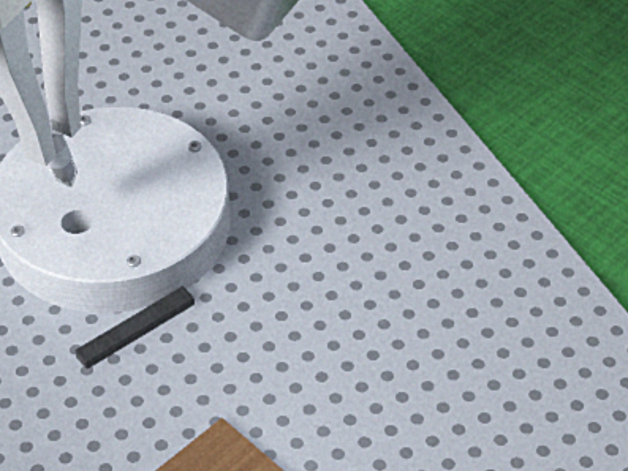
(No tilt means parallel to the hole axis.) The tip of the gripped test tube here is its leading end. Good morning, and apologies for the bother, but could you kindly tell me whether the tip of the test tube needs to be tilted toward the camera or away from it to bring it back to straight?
Toward

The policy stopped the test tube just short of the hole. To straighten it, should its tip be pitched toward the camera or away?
Its tip should be pitched toward the camera.

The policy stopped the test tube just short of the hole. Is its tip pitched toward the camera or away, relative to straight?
Its tip is pitched away from the camera.

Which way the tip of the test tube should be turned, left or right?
It should be turned to the left.

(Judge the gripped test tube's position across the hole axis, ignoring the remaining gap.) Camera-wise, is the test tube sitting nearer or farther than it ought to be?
farther

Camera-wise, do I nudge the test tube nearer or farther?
nearer

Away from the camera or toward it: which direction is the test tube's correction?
Toward the camera.
